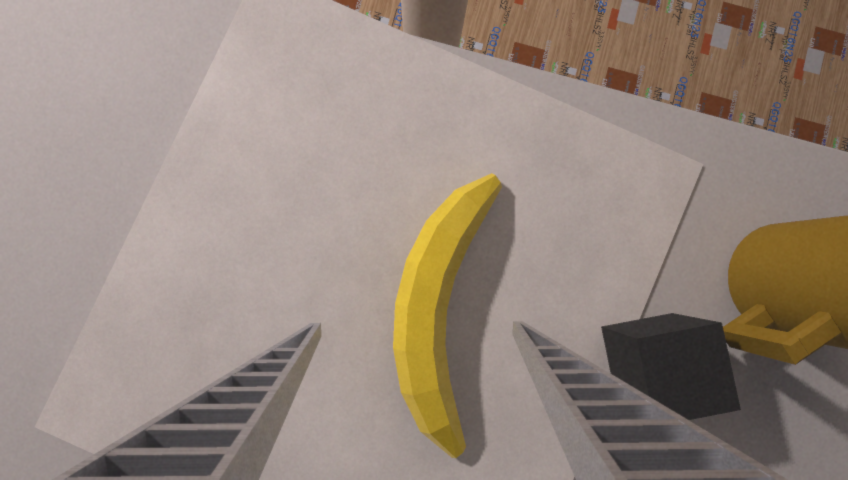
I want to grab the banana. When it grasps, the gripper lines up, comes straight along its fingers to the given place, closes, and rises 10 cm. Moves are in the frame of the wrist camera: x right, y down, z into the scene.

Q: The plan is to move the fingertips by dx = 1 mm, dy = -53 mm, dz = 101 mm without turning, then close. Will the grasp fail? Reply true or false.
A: true
